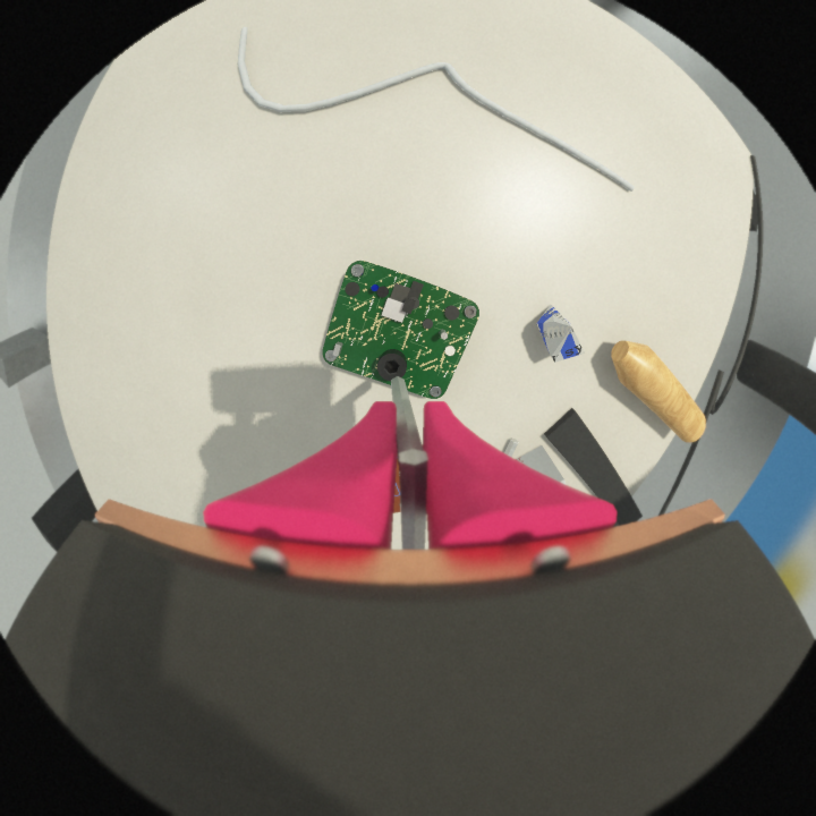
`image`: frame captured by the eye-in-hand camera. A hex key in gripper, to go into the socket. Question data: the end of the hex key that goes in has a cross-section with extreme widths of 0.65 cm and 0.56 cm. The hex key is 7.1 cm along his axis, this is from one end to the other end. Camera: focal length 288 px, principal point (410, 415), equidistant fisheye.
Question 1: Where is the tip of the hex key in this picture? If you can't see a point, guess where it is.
(397, 383)

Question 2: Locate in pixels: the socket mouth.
(391, 367)

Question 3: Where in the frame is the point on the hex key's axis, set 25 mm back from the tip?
(401, 402)

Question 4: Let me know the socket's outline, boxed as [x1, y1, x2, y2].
[385, 361, 398, 373]

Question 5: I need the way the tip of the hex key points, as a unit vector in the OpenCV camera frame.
[-0.09, -0.37, 0.93]

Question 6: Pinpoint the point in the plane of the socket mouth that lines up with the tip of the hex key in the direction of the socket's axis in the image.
(399, 369)

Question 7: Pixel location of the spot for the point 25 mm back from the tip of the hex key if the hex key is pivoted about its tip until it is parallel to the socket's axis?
(394, 408)

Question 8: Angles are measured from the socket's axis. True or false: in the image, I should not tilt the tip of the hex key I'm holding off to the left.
True

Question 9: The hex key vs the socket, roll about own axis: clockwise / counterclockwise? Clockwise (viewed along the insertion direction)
counterclockwise

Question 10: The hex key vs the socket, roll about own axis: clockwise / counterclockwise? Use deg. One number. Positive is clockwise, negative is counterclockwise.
-20

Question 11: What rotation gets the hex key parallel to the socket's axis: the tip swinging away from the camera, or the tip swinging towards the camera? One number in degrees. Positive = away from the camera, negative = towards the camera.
-6

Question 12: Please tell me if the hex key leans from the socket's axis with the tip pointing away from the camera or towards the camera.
away
